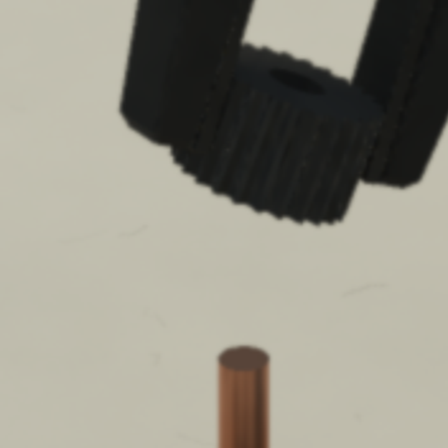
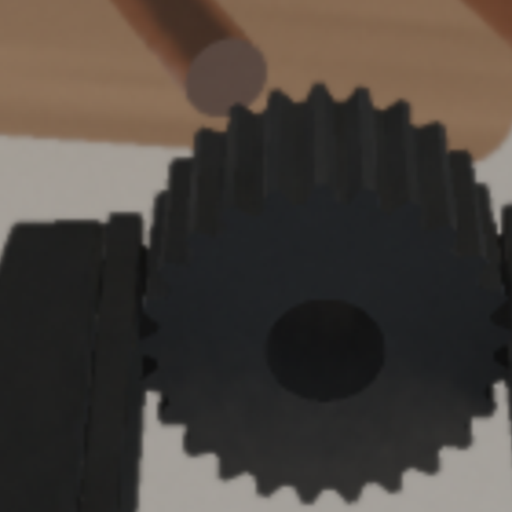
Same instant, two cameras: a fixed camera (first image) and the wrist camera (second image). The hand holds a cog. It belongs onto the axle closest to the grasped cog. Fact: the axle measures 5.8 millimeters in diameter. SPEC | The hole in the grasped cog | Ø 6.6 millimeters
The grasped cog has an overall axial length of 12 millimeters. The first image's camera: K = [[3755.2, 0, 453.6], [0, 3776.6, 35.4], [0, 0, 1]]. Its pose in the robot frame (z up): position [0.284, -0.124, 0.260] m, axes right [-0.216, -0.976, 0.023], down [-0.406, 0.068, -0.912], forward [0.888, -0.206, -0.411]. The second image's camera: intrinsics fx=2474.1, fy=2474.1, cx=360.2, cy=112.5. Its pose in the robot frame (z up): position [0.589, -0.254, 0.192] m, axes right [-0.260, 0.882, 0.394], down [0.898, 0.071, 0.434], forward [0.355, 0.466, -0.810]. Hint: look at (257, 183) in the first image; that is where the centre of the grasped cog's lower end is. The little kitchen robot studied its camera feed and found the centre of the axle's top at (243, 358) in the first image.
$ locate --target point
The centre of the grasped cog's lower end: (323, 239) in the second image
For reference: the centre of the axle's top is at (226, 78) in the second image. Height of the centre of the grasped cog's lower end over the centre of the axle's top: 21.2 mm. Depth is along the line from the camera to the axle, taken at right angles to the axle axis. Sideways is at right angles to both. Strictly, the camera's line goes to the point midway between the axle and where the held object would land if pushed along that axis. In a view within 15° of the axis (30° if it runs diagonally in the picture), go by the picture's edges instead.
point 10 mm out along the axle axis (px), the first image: (243, 278)
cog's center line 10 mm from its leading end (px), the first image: (289, 101)
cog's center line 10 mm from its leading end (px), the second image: (325, 328)
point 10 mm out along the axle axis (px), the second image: (282, 145)
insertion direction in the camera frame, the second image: [-0.39, -0.43, 0.81]
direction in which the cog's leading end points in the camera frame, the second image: [-0.02, -0.45, 0.89]
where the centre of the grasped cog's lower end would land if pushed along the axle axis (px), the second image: (200, 86)
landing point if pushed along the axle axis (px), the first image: (257, 353)

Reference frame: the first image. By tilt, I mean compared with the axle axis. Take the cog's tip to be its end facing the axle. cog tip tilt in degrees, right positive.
-20

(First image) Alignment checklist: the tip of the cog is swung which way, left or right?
left

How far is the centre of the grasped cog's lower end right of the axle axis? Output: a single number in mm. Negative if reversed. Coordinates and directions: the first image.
1.5

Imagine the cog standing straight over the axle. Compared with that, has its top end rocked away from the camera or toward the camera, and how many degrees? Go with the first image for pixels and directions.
Away from the camera, 9 degrees.

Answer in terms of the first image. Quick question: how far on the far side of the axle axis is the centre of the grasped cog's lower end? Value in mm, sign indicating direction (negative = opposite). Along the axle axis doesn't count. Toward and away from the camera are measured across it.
1.0

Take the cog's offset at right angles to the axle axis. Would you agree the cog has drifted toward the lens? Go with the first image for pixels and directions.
No

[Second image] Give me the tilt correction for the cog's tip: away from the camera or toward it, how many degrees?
Toward the camera, 13°

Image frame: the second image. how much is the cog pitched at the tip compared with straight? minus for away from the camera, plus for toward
-13°
